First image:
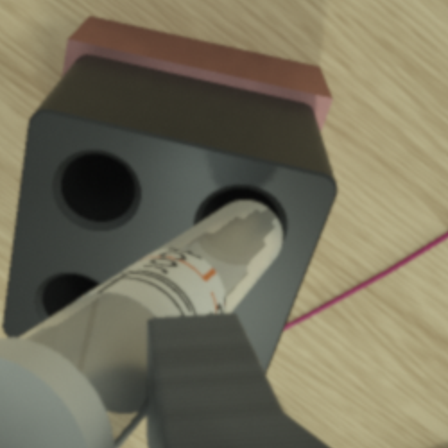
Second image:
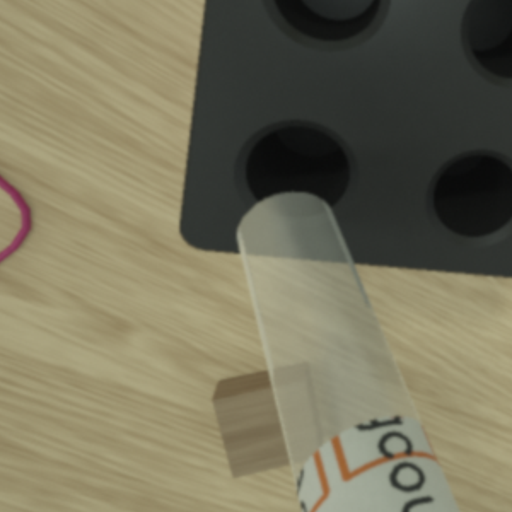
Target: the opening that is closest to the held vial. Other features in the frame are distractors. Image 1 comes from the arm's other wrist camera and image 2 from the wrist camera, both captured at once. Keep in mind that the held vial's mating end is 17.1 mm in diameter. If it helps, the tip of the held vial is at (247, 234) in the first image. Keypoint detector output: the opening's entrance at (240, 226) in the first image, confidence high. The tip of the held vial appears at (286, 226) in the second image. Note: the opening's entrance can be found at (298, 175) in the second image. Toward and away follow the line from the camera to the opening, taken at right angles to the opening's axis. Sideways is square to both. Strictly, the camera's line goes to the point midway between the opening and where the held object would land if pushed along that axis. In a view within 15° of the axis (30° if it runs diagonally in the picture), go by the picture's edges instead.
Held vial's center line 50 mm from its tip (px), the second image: (357, 441)
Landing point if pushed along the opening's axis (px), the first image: (246, 208)
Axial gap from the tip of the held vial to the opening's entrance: 14.3 mm
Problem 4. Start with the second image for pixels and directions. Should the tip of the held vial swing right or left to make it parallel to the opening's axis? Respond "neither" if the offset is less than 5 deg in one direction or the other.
Right
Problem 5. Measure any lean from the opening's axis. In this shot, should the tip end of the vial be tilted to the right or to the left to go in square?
It should be tilted to the right.
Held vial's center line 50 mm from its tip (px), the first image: (182, 292)
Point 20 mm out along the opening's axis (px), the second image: (288, 210)
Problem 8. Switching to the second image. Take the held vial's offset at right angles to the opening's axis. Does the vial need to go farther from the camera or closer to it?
Closer to the camera, by 5.5 mm.
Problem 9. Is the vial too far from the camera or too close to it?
Too far from the camera, by 5.5 mm.
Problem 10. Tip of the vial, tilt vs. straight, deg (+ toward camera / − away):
11.0°
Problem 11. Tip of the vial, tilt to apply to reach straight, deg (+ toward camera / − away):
-11.0°
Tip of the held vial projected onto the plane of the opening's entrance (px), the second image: (293, 200)
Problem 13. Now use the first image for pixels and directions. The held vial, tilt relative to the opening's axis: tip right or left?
Right
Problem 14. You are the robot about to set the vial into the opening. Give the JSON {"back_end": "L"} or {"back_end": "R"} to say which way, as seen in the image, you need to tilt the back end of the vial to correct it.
{"back_end": "R"}
